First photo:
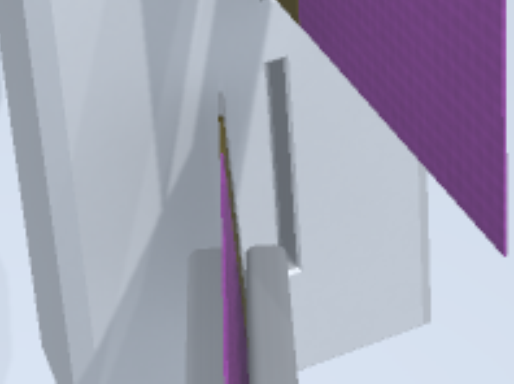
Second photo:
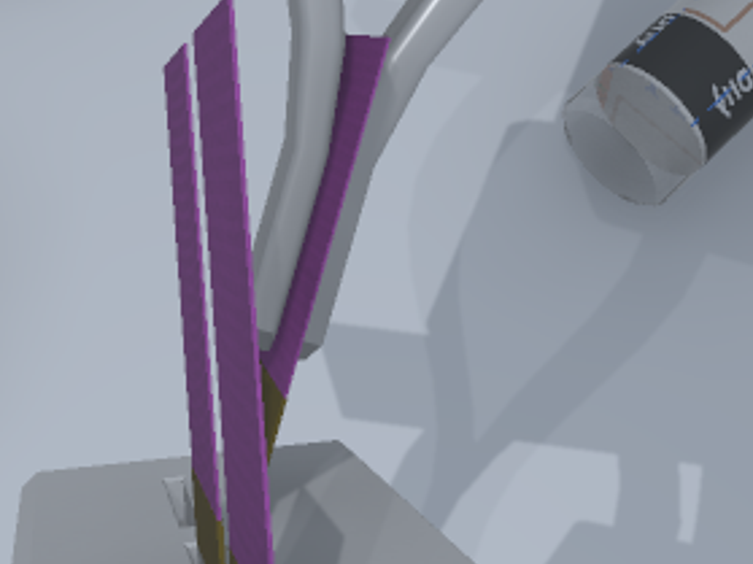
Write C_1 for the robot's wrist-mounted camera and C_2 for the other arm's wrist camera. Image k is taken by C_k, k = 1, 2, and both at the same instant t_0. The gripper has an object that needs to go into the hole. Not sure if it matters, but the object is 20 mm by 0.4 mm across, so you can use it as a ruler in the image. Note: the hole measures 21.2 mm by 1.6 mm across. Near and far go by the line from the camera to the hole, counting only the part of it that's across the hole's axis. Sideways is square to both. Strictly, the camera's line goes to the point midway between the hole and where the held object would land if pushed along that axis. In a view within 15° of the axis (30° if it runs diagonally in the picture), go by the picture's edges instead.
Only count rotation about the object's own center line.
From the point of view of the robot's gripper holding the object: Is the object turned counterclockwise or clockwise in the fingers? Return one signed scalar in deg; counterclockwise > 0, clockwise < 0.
4
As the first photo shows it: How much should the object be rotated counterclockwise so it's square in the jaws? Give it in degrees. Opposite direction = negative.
-4
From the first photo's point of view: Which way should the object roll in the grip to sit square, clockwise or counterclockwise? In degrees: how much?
Clockwise, 4°
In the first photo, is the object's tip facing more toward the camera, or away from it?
Away
